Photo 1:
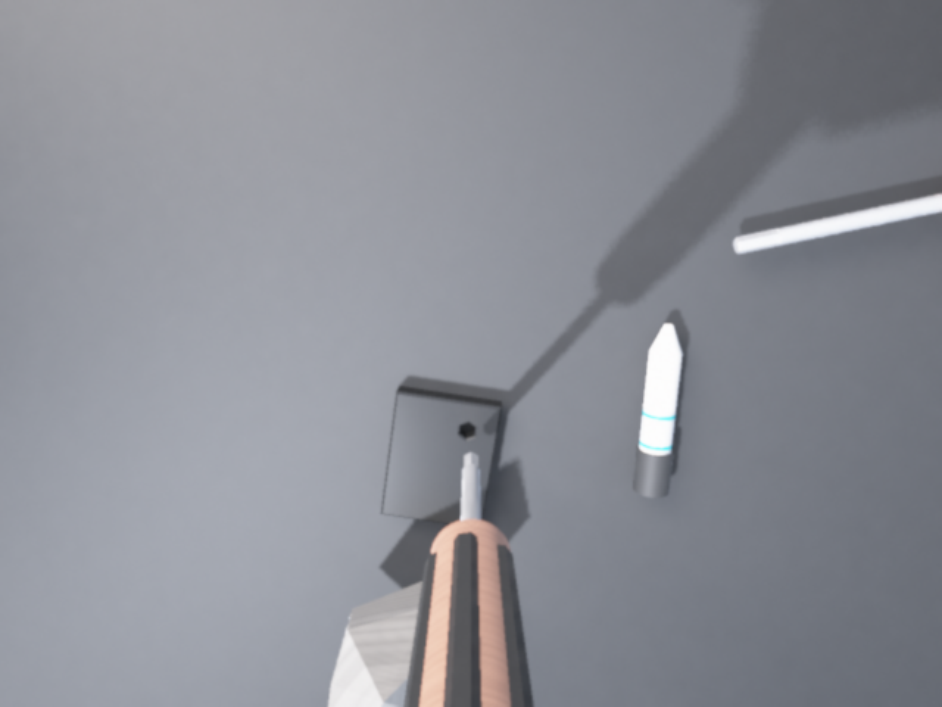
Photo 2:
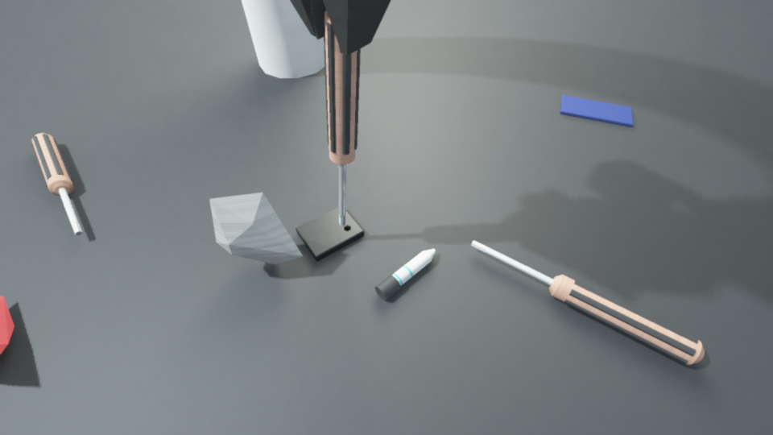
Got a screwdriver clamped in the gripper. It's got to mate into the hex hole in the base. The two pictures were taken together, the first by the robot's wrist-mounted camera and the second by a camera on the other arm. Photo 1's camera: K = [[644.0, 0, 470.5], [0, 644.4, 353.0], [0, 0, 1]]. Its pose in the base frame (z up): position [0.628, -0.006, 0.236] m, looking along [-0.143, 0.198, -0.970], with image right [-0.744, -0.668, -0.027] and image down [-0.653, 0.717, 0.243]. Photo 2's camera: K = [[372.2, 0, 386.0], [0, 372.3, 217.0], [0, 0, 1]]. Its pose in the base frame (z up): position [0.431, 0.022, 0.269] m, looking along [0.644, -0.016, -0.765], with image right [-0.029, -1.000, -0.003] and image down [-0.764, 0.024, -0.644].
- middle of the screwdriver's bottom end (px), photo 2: [342, 224]
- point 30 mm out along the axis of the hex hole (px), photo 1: [463, 478]
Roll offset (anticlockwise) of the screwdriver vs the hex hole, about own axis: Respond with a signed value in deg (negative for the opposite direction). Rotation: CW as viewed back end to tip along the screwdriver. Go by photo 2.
8.5
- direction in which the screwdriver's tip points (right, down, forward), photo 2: [-0.09, 0.68, 0.73]
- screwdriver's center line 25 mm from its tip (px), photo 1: [471, 493]
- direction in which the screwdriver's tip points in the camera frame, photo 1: [0.00, -0.15, 0.99]
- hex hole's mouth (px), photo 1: [467, 431]
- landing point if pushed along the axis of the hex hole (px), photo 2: [343, 232]
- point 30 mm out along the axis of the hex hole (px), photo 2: [343, 198]
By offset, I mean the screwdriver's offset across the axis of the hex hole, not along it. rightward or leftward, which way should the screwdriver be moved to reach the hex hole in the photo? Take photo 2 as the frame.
rightward
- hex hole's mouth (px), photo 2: [347, 228]
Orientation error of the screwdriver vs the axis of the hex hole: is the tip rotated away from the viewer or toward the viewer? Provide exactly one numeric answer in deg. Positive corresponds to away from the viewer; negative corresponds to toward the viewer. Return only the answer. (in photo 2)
-1.8
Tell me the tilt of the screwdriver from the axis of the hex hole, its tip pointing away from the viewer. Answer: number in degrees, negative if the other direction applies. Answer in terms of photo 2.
-1.8
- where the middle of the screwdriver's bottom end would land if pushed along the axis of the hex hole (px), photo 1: [472, 445]
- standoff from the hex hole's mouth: 9.1 mm
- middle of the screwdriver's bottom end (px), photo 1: [471, 459]
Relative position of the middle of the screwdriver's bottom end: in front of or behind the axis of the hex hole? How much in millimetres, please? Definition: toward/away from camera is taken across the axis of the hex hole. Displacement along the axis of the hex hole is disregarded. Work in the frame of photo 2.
3.4 mm in front
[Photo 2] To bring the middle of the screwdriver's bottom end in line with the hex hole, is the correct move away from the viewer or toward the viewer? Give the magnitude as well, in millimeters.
3.4 mm away
